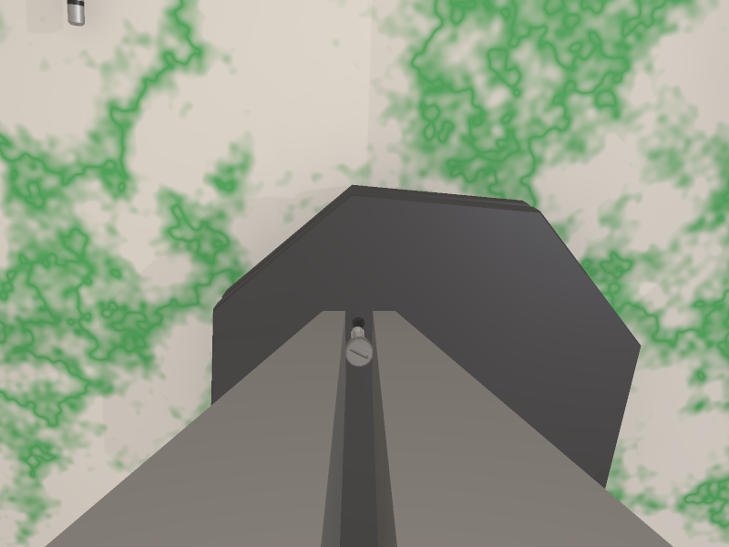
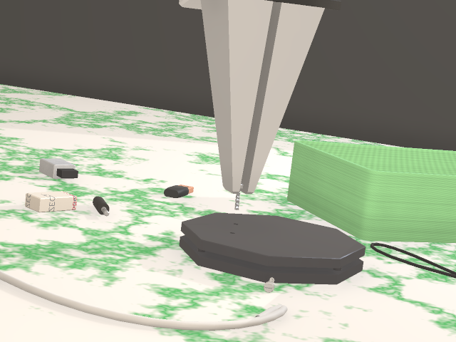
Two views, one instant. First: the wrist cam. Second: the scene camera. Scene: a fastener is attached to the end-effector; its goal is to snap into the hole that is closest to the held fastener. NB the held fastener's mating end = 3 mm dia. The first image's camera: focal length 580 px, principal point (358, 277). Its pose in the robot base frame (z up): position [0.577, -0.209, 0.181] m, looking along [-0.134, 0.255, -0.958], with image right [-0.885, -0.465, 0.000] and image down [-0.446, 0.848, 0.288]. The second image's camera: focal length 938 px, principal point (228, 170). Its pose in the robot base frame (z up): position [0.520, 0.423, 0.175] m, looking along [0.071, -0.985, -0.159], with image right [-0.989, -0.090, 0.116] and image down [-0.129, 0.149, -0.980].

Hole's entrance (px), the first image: (358, 323)
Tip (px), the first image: (357, 332)
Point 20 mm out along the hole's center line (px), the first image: (358, 357)
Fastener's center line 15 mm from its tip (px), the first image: (358, 351)
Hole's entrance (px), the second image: (235, 224)
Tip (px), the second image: (236, 209)
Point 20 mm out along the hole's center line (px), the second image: (239, 193)
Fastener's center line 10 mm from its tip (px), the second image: (237, 194)
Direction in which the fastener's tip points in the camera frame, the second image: [-0.08, 1.00, 0.03]
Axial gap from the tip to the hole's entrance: 9 mm
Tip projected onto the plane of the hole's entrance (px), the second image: (234, 223)
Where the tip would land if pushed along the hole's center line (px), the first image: (357, 318)

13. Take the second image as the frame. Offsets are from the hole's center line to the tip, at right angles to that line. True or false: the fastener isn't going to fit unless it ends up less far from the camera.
True

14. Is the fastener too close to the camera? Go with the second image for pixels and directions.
No.

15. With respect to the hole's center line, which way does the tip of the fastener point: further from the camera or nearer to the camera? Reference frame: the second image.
Nearer

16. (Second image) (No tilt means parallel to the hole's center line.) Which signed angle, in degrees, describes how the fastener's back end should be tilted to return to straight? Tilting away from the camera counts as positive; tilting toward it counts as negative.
-7°

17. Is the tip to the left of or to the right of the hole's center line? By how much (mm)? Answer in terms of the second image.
Left, 1 mm

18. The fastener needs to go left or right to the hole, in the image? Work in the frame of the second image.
Right

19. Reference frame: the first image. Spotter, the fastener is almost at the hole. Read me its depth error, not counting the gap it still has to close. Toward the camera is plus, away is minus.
+1 mm

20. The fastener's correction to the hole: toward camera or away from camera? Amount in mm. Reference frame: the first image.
Away from camera, 1 mm.
